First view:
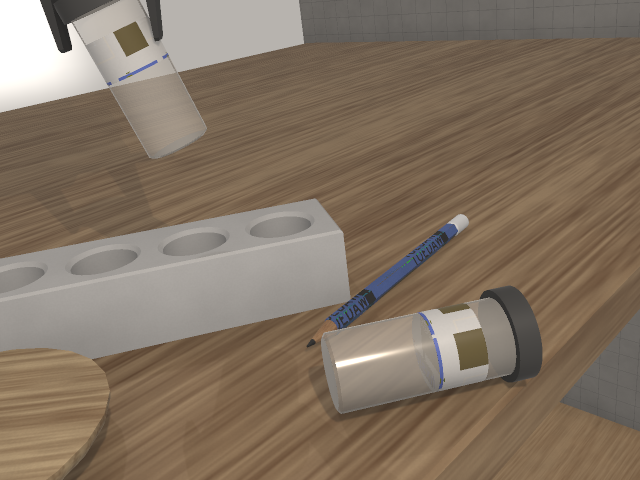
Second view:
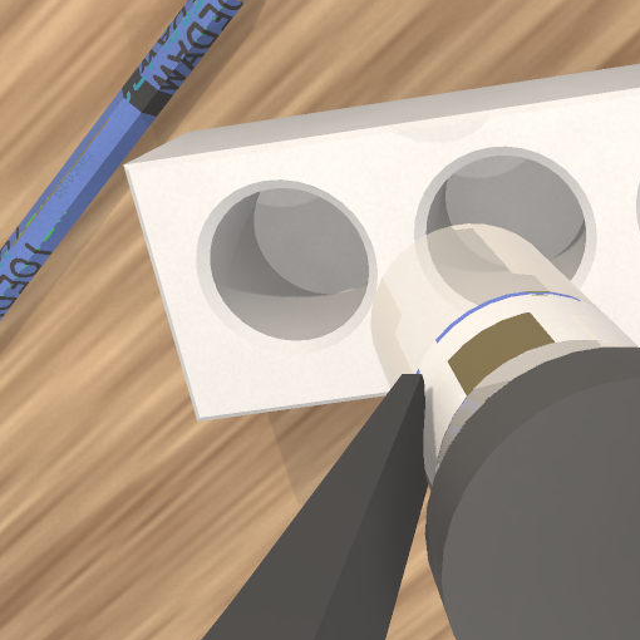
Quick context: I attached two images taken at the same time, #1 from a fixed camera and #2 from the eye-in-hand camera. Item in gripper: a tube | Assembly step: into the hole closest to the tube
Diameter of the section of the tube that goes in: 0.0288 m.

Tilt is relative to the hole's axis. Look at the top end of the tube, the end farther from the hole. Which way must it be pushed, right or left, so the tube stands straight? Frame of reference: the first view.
Right

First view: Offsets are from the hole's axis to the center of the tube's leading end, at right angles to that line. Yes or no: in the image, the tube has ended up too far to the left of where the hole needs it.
No
